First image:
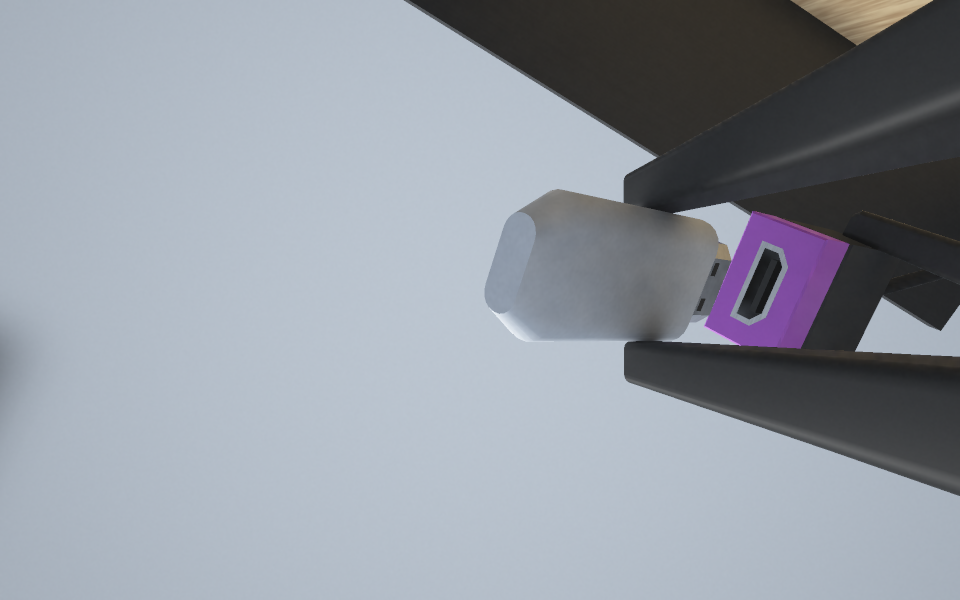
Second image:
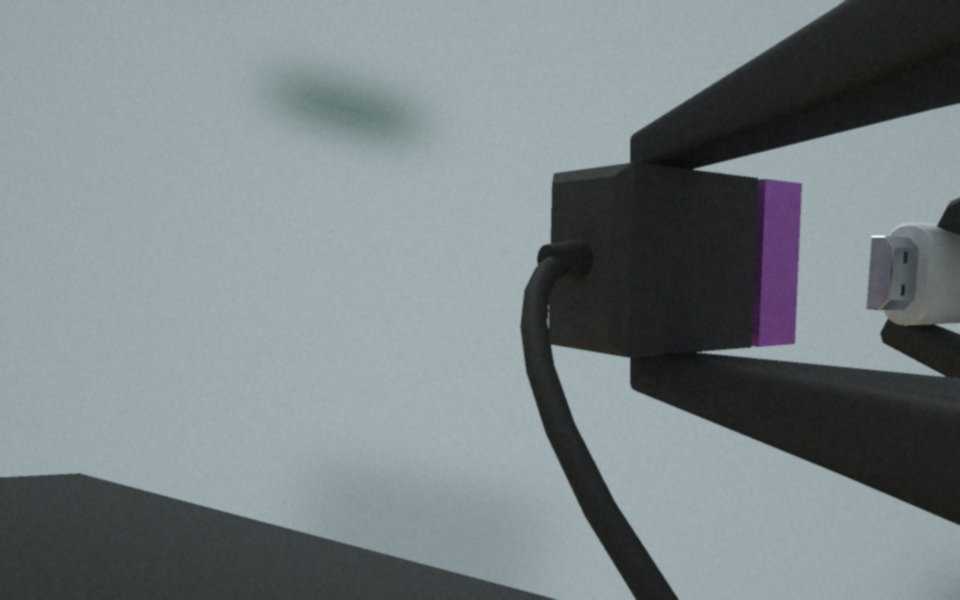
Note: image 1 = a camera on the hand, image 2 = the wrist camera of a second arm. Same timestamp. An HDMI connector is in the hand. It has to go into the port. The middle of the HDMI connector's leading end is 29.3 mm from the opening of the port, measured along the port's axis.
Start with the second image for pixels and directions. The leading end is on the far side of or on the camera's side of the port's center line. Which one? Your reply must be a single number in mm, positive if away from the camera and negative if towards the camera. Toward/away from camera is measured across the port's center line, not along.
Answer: -6.0
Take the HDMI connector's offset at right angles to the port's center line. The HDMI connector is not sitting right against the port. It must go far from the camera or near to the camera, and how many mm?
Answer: Far from the camera, by 6.0 mm.
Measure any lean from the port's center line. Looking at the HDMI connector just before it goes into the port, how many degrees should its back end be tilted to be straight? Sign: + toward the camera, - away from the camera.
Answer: -1.8°
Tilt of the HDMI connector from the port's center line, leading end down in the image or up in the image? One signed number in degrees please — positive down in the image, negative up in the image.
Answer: -0.6
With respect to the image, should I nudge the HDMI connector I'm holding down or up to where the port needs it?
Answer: up
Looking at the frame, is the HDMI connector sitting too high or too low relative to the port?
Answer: Too low
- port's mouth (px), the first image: (761, 285)
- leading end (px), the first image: (709, 283)
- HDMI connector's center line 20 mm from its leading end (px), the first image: (641, 276)
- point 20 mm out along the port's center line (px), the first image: (707, 280)
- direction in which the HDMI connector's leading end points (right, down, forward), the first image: [0.72, 0.04, 0.69]
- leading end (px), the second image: (879, 273)
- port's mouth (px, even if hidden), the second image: (755, 263)
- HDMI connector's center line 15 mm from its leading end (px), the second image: (921, 274)
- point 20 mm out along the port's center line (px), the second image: (821, 264)
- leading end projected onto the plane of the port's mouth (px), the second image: (786, 272)
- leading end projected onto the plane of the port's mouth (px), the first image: (790, 291)
